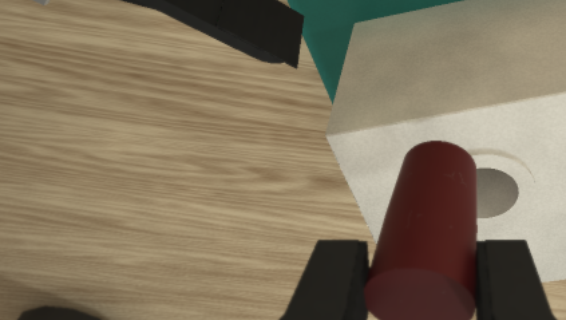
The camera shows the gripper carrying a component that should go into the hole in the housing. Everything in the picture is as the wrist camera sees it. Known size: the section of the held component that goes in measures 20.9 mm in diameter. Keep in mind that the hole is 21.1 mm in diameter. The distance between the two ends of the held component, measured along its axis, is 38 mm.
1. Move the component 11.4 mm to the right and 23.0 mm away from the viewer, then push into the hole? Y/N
No. Swing the component's tail end 6° to the right, pivoting on its tip. Then make that move, and push it straight in.
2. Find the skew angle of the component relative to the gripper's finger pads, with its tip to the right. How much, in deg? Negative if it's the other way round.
+6
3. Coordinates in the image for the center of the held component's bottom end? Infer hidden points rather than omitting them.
(439, 168)
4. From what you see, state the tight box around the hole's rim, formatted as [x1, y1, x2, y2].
[447, 168, 518, 218]
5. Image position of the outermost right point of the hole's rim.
(518, 192)
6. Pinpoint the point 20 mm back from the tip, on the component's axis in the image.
(429, 230)
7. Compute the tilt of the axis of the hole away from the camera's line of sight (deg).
46°
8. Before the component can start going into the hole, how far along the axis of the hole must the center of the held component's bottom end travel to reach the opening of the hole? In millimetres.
13.1 mm
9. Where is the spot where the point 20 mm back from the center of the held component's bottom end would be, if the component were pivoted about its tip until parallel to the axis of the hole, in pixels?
(439, 230)
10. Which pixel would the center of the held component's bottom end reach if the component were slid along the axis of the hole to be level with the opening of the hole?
(439, 135)
